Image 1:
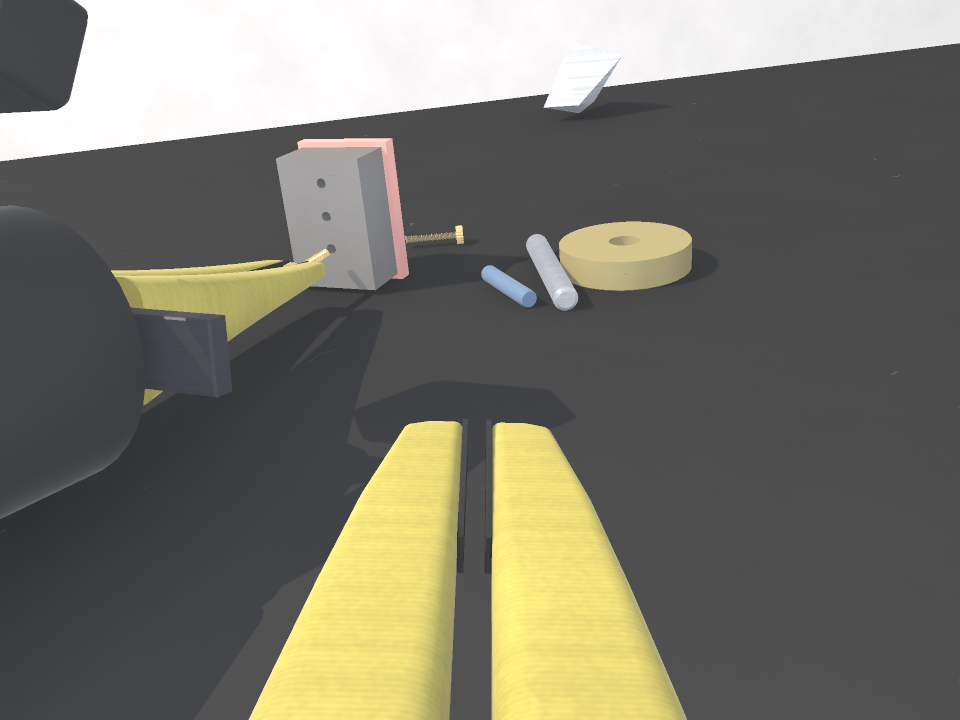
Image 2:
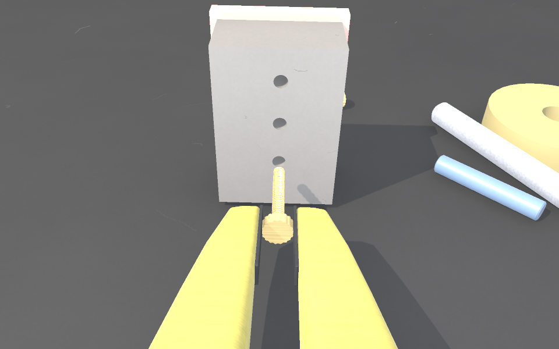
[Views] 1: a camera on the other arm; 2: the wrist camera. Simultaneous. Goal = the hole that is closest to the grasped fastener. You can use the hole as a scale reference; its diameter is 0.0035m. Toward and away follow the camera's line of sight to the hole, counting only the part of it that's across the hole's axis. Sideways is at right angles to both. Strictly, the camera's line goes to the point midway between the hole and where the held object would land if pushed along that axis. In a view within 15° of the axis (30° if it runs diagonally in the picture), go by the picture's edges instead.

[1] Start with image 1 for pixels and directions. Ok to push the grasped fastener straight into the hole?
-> Yes. It's lined up and straight, so slide it straight in.
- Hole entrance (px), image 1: (331, 248)
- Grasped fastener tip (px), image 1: (325, 253)
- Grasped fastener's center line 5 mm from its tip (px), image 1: (318, 257)
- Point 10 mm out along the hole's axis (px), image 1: (316, 258)
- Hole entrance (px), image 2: (278, 161)
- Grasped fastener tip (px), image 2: (279, 171)
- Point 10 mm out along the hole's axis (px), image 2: (278, 185)
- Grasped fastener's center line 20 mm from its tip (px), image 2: (277, 224)
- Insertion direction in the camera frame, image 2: [0.01, -0.60, 0.80]
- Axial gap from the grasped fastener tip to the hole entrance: 4.0 mm
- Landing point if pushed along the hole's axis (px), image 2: (279, 161)
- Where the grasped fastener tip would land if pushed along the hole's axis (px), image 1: (331, 249)
